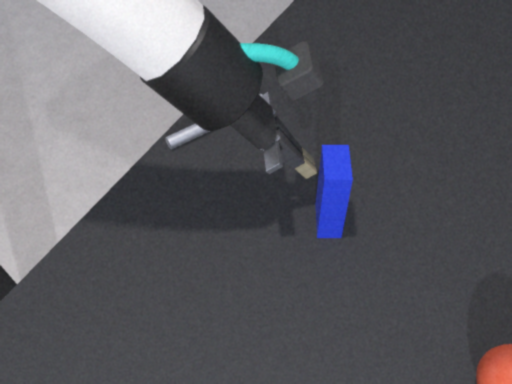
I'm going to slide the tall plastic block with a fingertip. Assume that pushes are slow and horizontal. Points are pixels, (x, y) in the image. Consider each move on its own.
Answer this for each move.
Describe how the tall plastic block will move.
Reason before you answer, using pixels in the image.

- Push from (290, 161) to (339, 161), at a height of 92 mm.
Center of mass: (332, 193)
The push is 92 mm up, and the edge of the base is 13 mm past the center of mass.
Tipping takes table friction over about 0.1, and most tables have more.
Answer: It starts to tip over.

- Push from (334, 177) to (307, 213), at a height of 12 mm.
Center of mass: (332, 193)
Looking along the push, its line passes 19 mm right of the center of mass.
Pushing on the right turns it counterclockwise.
Answer: It slides, and turns counterclockwise by about 50° (seen from above).

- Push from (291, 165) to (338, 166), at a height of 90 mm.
Center of mass: (332, 193)
The push is 90 mm up, and the edge of the base is 12 mm past the center of mass.
Tipping takes table friction over about 0.1, and most tables have more.
Answer: It starts to tip over.

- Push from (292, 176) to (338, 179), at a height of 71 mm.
Center of mass: (332, 193)
The push is 71 mm up, and the edge of the base is 13 mm past the center of mass.
Tipping takes table friction over about 0.2, and most tables have more.
Answer: It starts to tip over.
